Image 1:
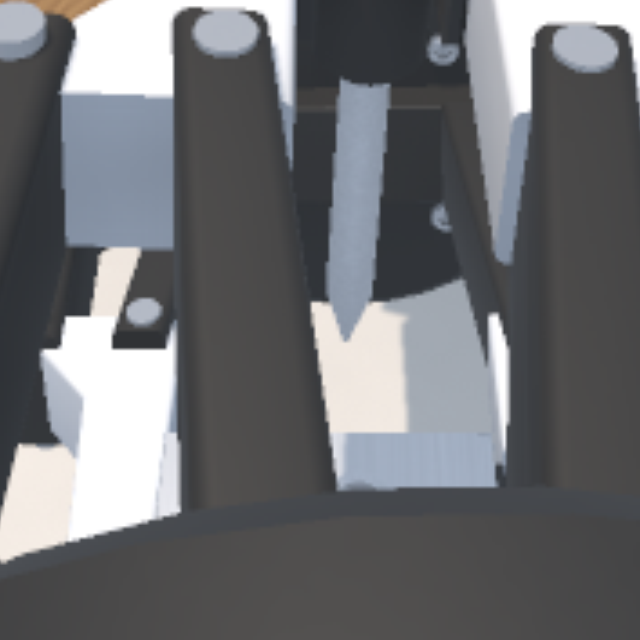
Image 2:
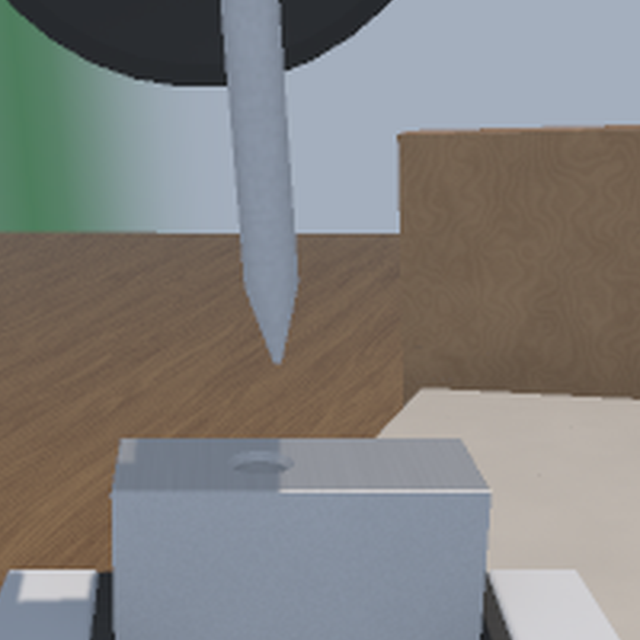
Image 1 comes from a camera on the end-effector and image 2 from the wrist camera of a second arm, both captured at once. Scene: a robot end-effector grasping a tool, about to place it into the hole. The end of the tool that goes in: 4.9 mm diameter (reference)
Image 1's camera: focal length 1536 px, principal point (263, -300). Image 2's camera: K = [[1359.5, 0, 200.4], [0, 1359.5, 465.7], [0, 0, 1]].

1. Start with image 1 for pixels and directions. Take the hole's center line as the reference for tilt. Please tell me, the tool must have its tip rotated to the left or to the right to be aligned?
To the right.
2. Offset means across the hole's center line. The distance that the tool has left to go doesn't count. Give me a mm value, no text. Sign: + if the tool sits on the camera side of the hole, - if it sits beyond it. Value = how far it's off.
-9
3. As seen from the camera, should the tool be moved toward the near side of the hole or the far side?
near
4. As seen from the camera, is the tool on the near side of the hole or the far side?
far
